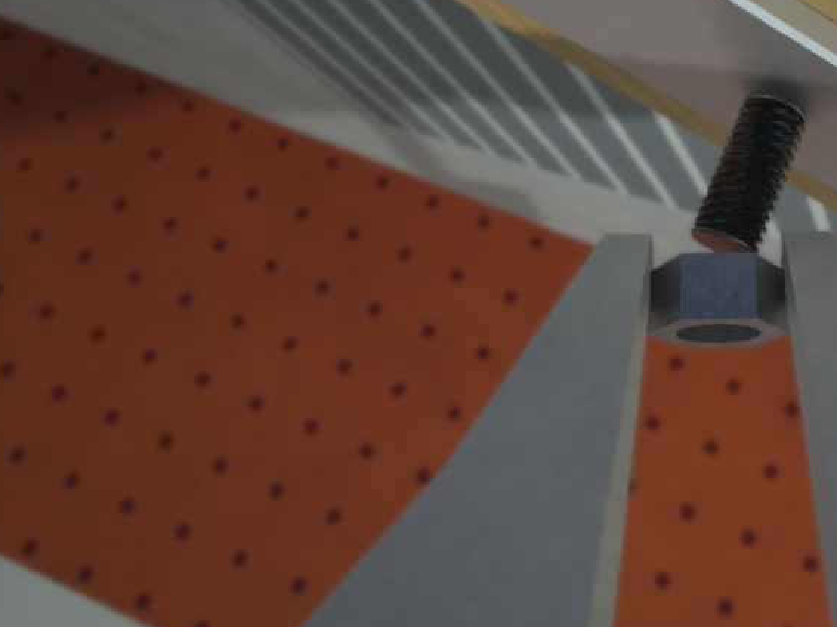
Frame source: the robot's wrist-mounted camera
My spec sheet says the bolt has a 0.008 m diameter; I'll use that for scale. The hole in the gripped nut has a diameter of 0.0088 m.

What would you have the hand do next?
Swing the gripped nut's rear end 21° left and 5° away from the camera, pivoting on its leading end. Shift the gripped nut 0.7 mm away from the camera. Then push it straight on.
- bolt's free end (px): (722, 246)
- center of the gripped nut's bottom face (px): (717, 269)
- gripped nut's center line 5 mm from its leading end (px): (717, 316)
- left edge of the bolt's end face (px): (689, 233)
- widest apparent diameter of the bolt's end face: 71 px
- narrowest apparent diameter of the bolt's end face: 18 px
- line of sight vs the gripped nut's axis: 73°
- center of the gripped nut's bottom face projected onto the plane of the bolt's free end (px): (726, 246)
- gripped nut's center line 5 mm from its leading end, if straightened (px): (700, 313)
